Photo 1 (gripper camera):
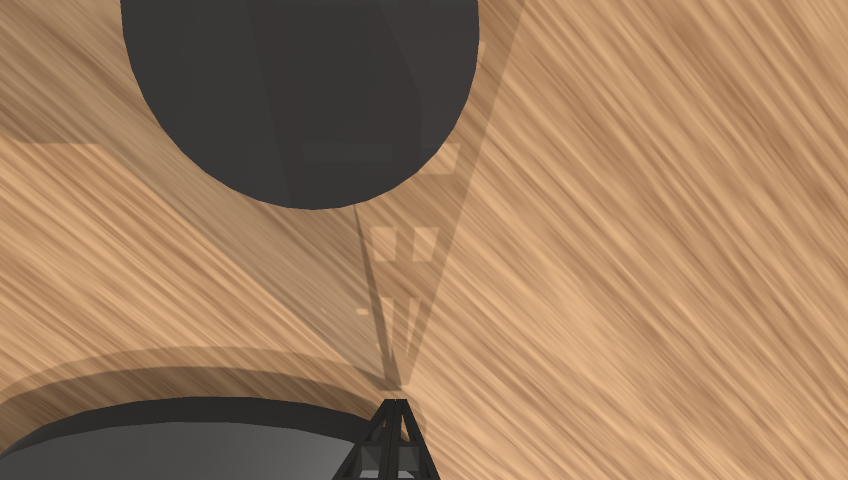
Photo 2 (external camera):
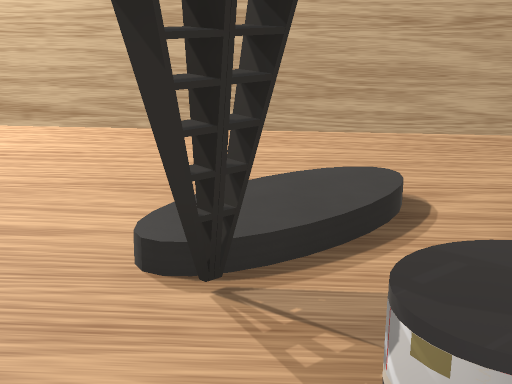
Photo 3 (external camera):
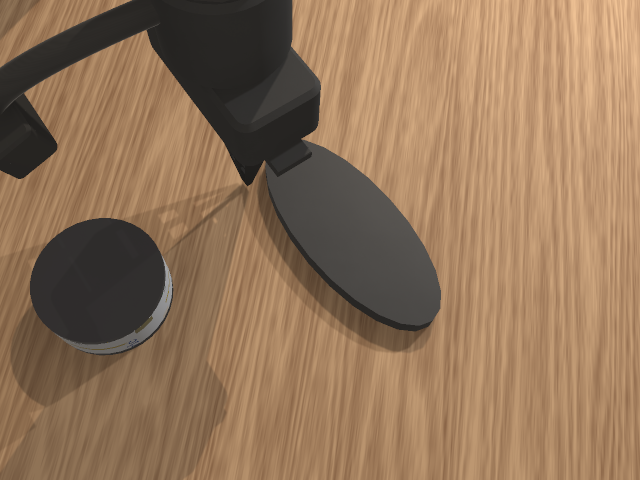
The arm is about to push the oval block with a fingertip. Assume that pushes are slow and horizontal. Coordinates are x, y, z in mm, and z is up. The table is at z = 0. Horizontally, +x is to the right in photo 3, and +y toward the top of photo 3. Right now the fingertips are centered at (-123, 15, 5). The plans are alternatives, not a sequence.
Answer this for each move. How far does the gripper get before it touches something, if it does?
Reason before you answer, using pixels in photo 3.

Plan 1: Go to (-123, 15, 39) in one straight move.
Path of the gripper's tip: (246, 180) to (243, 157)
Height above the table: 5 mm to 39 mm
Nothing is in the way.
Answer: All the way

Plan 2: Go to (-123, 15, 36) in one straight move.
Path of the gripper's tip: (246, 180) to (243, 160)
Height above the table: 5 mm to 36 mm
Nothing is in the way.
Answer: All the way

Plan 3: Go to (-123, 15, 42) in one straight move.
Path of the gripper's tip: (246, 180) to (243, 155)
Height above the table: 5 mm to 42 mm
Nothing is in the way.
Answer: All the way
